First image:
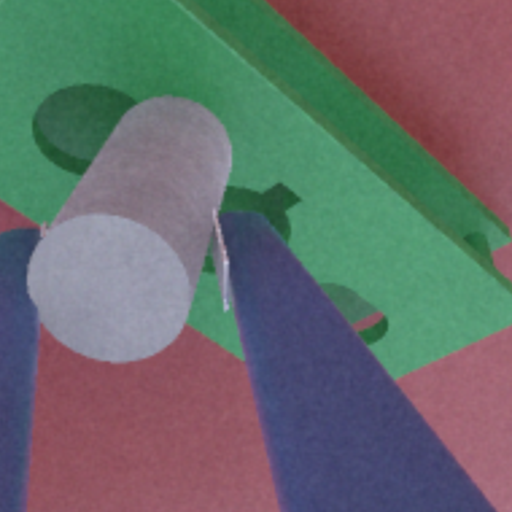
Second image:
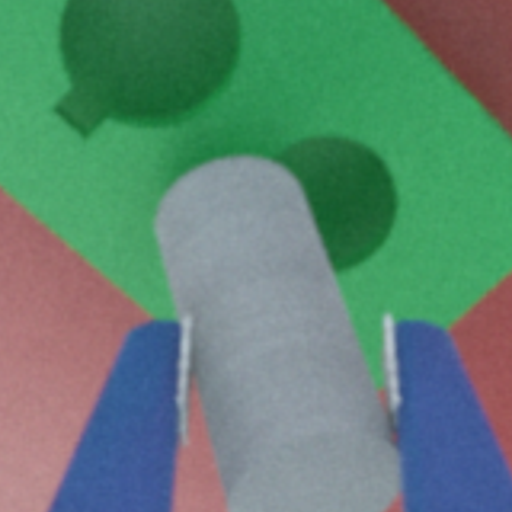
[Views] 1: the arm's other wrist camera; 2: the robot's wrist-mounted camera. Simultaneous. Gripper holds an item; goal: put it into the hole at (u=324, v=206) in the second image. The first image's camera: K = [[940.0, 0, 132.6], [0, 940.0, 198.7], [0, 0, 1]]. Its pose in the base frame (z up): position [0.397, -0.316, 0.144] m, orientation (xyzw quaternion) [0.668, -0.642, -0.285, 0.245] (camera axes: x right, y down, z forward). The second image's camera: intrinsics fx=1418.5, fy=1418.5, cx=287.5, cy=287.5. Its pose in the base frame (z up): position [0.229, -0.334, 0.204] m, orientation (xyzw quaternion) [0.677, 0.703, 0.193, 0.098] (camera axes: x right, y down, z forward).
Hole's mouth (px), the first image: (92, 132)
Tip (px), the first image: (171, 154)
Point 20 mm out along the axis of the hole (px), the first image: (79, 217)
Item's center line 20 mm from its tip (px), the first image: (148, 203)
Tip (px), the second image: (230, 216)
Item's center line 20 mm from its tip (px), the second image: (264, 322)
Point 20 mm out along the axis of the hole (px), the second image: (348, 263)
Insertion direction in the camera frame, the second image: [-0.12, -0.40, 0.91]
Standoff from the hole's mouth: 4.4 mm
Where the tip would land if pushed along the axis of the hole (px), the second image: (227, 204)
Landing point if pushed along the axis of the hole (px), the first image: (172, 137)
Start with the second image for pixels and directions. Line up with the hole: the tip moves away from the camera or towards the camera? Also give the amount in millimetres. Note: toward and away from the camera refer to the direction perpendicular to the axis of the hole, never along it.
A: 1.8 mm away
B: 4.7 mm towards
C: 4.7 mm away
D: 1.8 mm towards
C
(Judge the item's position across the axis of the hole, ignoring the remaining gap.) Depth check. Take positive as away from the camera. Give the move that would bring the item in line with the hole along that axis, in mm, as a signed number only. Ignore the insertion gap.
+4.7
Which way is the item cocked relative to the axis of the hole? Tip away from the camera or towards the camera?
Towards
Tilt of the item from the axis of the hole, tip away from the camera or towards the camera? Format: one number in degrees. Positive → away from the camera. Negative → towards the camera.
-22
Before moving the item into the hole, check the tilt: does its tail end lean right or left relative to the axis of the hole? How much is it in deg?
1° right
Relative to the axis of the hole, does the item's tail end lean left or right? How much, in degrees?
1° right
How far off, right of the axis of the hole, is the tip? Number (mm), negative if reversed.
-12.4
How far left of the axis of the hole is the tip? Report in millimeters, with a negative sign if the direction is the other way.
12.4
